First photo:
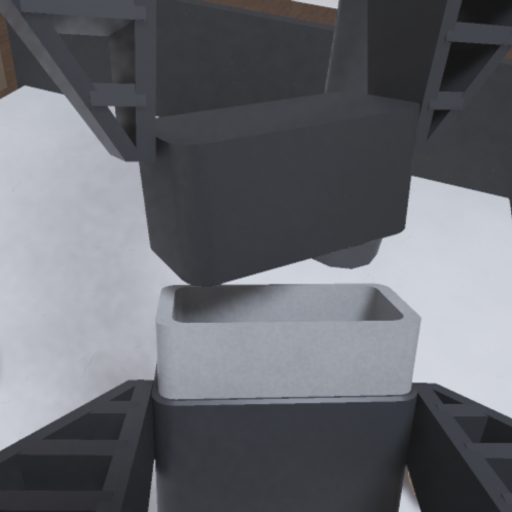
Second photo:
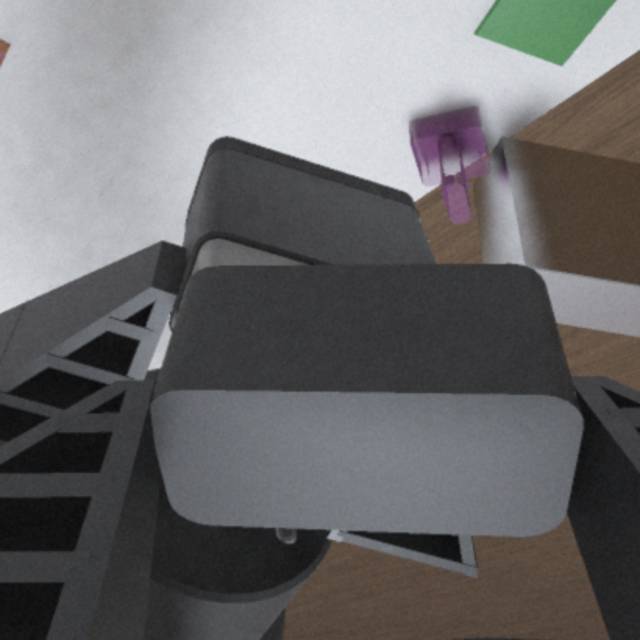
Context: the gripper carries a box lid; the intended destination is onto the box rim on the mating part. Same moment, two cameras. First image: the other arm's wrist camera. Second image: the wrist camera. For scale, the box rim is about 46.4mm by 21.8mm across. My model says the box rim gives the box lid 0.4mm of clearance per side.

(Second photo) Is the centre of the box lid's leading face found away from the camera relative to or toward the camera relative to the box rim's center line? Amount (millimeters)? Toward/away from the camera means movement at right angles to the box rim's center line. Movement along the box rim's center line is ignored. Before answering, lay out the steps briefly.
The second photo: leading end at (362, 333), box rim at (317, 369)
The first photo: leading end at (279, 236), box rim at (282, 302)
Let g be the gap along the axis, d the offset away from the second photo's camera, and s the offset to the right in the second photo
s ≈ 7.7 mm
In the second photo it looks -4.5 mm out along the axis: 0.61 g + 0.79 d - 0.04 s = -4.5
In the first photo it looks 13.6 mm out along the axis: 0.94 g - 0.27 d + 0.21 s = 13.6
Solving: g = 9.2 mm, d = -12.4 mm
Answer: Toward, 12.4 mm

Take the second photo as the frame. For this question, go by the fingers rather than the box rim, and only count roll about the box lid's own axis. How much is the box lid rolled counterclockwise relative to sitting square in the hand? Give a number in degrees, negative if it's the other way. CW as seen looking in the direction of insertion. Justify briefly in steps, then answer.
Across its leading end, its midline runs from (194, 332) to (540, 334)
Square in the fingers, that would run from (192, 321) to (537, 345)
So it's rolled about 5° counterclockwise
Answer: 5

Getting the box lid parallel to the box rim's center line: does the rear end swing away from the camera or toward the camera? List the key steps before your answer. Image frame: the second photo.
Leading end at (362, 333)
20 mm back along its center line: (359, 439)
If it were straight, that would be at (379, 425)
The difference has a component of 12.6 px away from the camera
At about 6.08 px/mm, that's 12.6 / 6.08 = 2.1 mm
Its rear end leans asin(2.1 / 20) = 6° that way, so its leading end points toward the camera
Answer: Toward

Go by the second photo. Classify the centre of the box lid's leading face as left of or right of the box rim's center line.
Right

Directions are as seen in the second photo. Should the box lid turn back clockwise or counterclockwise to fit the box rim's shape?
clockwise
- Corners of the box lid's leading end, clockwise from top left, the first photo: (143, 243), (339, 197), (416, 229), (193, 292)
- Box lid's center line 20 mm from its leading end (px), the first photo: (278, 137)
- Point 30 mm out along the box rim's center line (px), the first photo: (291, 134)
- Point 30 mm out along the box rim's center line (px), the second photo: (331, 509)
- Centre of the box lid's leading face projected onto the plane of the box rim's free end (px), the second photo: (355, 299)
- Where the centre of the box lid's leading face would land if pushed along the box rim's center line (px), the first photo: (277, 278)

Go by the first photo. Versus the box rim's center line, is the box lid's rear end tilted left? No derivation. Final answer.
Yes

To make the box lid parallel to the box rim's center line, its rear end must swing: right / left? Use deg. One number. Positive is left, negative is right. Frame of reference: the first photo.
-3
